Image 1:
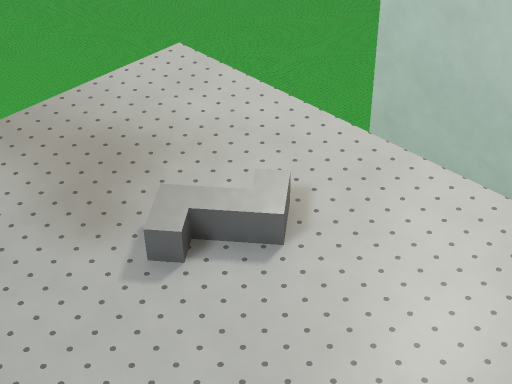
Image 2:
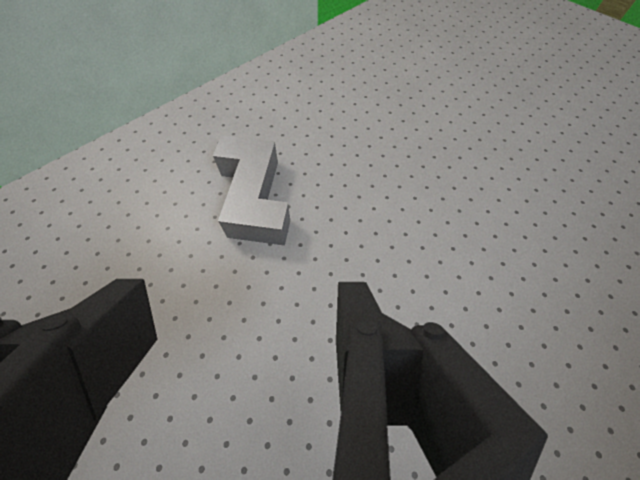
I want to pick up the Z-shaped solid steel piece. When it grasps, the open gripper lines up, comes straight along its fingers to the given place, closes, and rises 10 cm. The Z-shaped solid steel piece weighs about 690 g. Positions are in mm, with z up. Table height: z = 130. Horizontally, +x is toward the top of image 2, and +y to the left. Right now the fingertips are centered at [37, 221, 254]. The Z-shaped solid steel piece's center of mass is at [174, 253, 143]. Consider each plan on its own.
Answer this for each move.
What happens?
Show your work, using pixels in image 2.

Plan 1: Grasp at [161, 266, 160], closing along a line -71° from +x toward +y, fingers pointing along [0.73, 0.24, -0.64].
Open fingertips: [191, 197] and [267, 178]
Their height above the table: 30 mm
Way in: clear.
The fingers overlap it by 9 mm from their tips.
They meet a corner or a slope.
That's too steep for friction to hold.
Answer: It slips out of the fingers as they lift.

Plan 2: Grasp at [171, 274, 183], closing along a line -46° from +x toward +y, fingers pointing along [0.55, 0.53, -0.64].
Open fingertips: [177, 179] and [245, 137]
Their height above the table: 53 mm
Way in: clear.
Between the pads: nothing. They close 22 mm to the side of it.
Answer: The fingers miss it, and close on air.
